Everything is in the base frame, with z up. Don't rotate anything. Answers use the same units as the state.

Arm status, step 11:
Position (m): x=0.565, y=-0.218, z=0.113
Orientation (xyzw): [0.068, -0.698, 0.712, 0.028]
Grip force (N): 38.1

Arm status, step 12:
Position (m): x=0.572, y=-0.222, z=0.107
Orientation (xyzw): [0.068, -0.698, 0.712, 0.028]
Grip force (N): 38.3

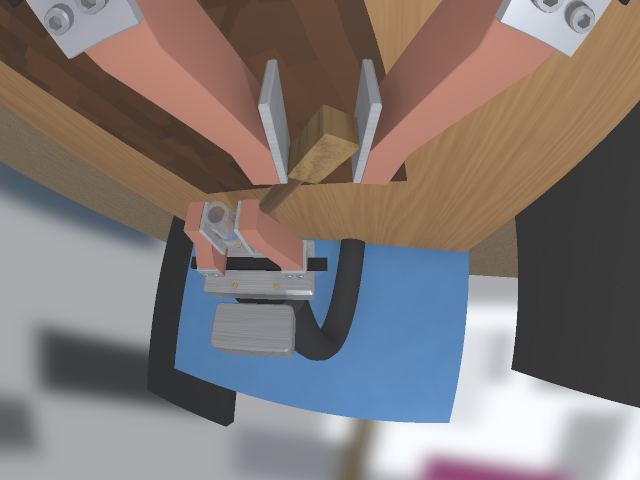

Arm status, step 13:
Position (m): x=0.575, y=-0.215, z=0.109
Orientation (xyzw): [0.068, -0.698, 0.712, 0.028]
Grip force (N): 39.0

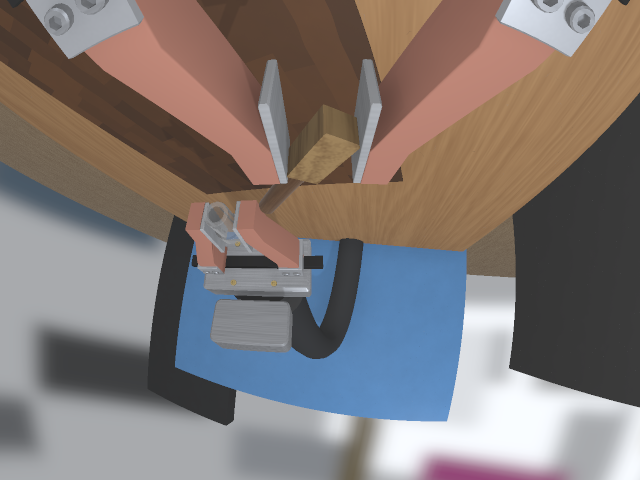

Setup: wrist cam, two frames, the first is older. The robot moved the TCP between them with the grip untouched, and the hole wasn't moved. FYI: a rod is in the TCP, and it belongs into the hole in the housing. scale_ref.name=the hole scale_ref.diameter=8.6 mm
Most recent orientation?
[0.068, -0.698, 0.712, 0.028]
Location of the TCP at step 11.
x=0.565, y=-0.218, z=0.113
